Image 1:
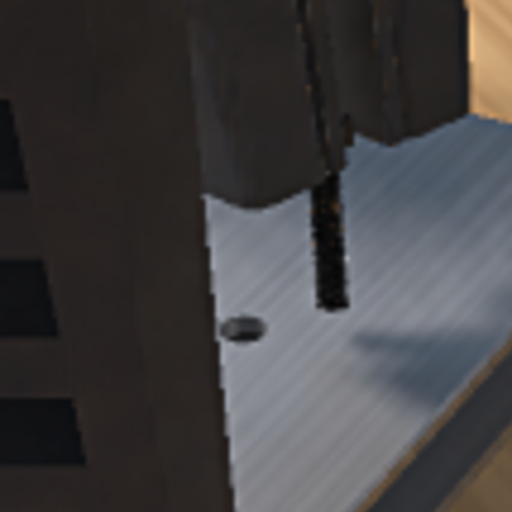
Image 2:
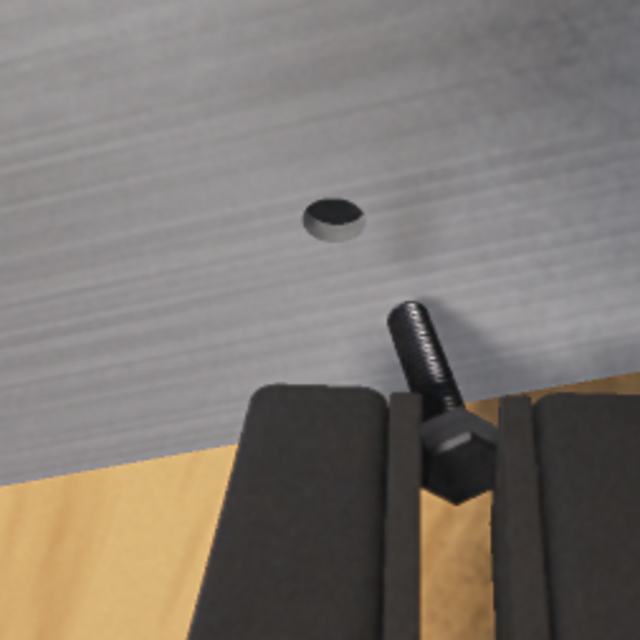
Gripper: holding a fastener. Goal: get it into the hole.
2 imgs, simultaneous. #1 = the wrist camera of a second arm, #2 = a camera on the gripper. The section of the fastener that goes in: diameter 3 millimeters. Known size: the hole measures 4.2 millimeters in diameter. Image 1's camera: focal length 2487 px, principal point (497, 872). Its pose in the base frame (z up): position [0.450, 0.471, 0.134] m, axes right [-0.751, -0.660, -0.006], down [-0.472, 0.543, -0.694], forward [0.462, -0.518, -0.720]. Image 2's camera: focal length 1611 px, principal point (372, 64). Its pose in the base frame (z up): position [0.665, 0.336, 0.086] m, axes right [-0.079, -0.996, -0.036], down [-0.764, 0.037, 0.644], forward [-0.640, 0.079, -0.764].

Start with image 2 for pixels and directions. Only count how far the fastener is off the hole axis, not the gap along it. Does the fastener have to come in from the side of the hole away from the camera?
Yes

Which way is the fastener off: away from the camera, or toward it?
away

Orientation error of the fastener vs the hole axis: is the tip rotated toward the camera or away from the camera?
away
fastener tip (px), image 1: (332, 308)
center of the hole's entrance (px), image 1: (243, 329)
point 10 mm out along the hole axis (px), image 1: (234, 229)
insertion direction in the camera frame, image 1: [0.01, 0.69, 0.72]
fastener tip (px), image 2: (407, 318)
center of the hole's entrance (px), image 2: (334, 220)
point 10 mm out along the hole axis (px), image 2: (325, 337)
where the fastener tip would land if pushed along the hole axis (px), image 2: (408, 287)
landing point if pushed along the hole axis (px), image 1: (334, 335)

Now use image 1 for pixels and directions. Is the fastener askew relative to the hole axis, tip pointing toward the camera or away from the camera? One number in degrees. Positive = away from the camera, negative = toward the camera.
-20

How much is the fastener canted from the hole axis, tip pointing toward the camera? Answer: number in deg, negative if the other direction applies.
20
